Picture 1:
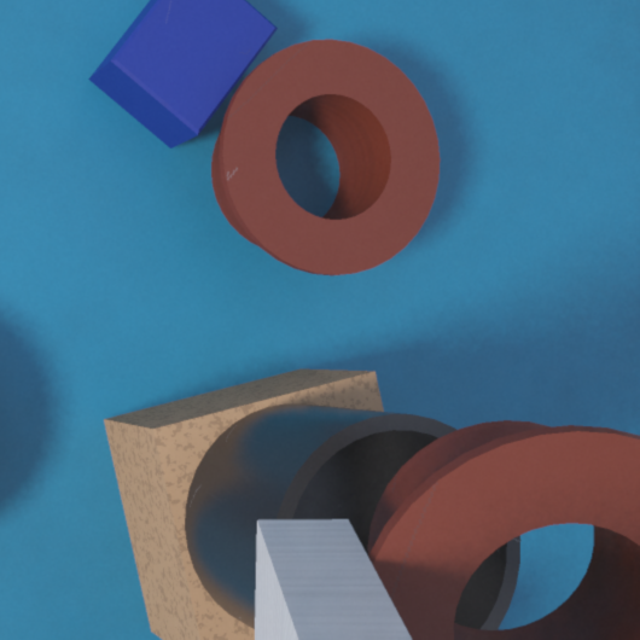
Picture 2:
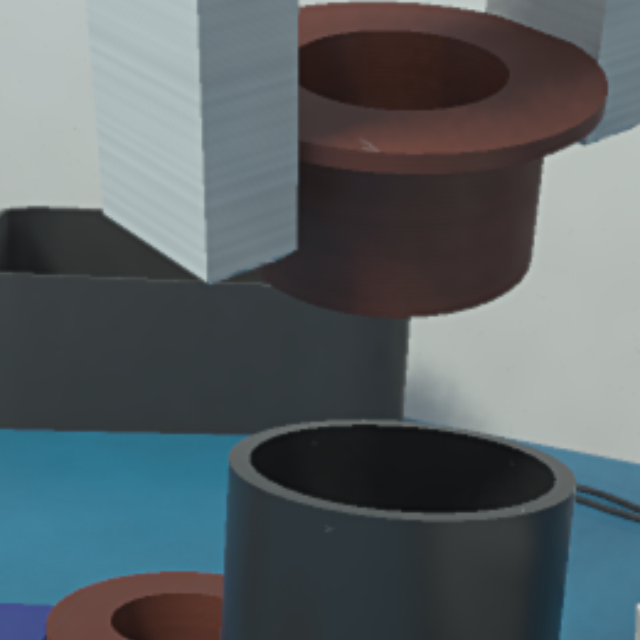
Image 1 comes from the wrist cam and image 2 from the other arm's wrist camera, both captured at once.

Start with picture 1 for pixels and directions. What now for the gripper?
Swing the grasped object's back end 19° up in the image and 10° away from the camera, pivoting on its leading end. Move the grasped object 4.6 mm down in the image and 1.6 mm away from the camera. Then push it straight in.
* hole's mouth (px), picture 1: [399, 551]
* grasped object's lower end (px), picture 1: [498, 544]
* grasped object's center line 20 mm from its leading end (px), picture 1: [559, 620]
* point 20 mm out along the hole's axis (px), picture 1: [479, 576]
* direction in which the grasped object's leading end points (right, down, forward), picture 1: [0.02, -0.23, 0.97]
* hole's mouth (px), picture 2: [402, 464]
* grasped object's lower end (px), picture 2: [388, 244]
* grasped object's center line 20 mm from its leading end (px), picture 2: [397, 76]
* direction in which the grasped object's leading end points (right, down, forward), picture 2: [-0.04, 0.83, 0.56]
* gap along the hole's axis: 24.8 mm
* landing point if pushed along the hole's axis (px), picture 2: [373, 453]
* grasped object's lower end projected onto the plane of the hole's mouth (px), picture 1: [397, 518]

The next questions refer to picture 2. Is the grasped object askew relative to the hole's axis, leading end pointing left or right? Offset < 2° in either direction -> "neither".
neither

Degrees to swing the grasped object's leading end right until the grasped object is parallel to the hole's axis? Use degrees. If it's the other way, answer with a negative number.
-1

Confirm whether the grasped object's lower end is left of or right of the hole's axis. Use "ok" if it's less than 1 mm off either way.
left

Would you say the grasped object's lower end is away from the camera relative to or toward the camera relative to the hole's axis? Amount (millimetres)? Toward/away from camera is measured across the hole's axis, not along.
away, 3.5 mm

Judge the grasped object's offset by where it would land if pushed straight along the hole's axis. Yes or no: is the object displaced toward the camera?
No
